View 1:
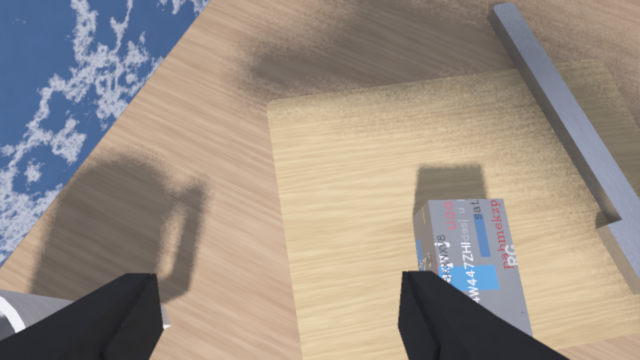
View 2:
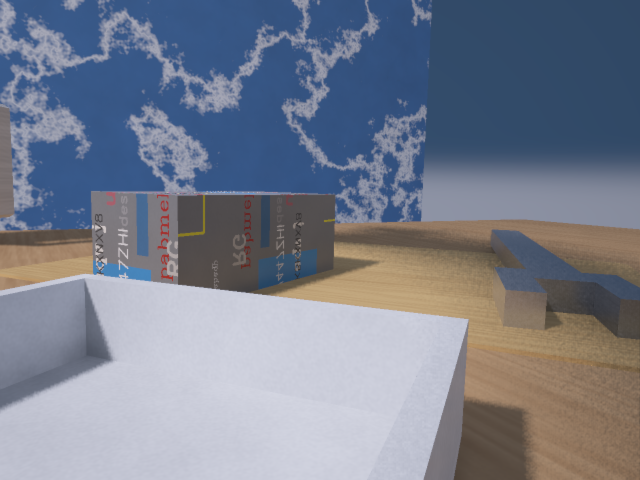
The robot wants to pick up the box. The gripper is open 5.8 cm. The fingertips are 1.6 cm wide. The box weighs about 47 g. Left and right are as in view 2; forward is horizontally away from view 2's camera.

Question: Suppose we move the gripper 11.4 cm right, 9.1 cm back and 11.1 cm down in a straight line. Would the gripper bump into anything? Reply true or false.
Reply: false
